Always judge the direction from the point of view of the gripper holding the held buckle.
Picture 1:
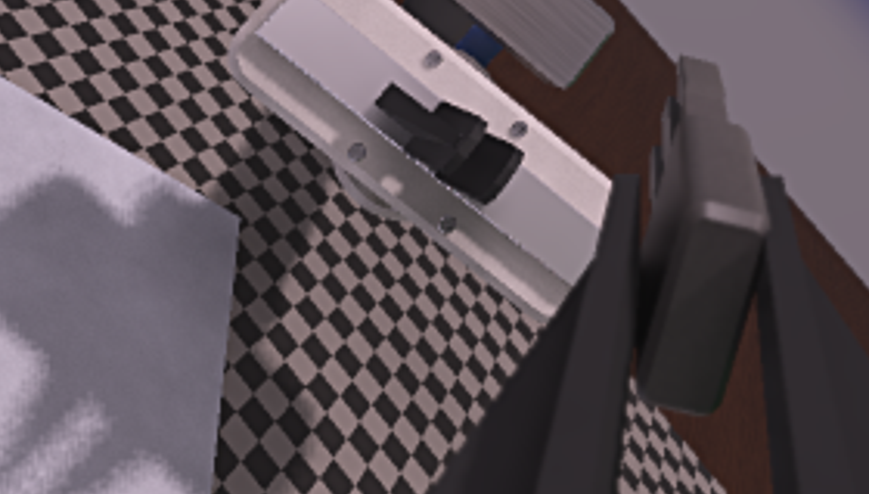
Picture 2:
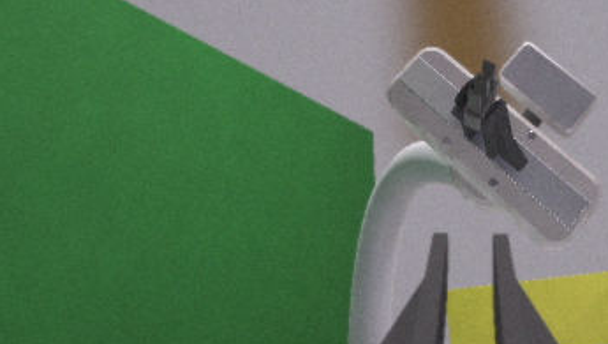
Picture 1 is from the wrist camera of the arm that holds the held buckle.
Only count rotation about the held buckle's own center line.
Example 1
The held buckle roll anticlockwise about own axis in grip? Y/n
no
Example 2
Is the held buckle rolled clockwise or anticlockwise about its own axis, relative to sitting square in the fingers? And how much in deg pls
16° clockwise
